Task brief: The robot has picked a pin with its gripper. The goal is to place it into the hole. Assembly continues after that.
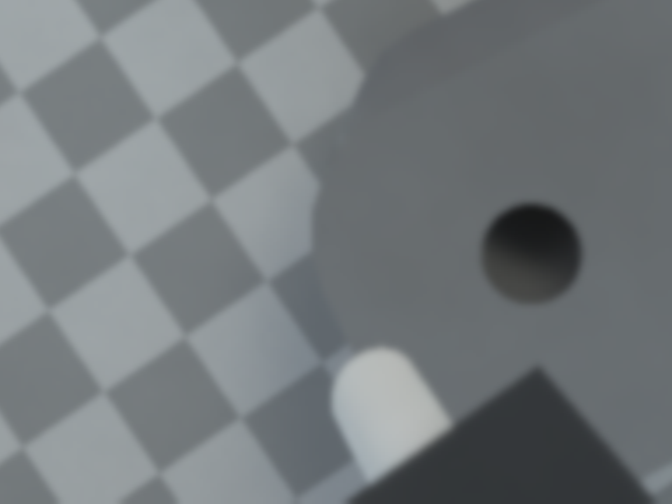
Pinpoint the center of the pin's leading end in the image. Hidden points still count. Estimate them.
(373, 389)
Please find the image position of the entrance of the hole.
(531, 253)
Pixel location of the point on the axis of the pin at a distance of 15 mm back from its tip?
(426, 479)
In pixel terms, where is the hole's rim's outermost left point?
(480, 248)
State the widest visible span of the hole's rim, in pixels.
102 px
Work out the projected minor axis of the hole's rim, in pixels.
101 px
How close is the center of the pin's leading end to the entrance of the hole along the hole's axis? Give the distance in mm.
9.7 mm
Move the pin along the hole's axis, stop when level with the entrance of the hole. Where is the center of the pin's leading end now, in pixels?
(384, 338)
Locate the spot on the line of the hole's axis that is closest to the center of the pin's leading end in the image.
(532, 298)
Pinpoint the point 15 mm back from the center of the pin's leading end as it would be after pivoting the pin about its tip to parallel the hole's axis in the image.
(352, 487)
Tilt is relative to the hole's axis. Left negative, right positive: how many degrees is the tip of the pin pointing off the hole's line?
-19°
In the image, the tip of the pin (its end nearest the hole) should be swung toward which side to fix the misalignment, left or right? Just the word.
right
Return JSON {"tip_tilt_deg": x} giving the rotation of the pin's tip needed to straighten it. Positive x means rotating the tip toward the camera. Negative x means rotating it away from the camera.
{"tip_tilt_deg": 3}
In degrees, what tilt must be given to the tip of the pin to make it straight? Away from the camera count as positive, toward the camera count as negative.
-3°
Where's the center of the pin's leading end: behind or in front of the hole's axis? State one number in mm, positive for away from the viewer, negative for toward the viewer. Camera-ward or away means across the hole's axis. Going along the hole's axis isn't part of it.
8.4
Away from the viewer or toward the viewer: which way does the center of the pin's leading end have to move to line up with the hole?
toward
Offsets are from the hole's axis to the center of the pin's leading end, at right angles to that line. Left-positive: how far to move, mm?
-11.6 mm
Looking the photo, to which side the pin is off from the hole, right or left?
Left
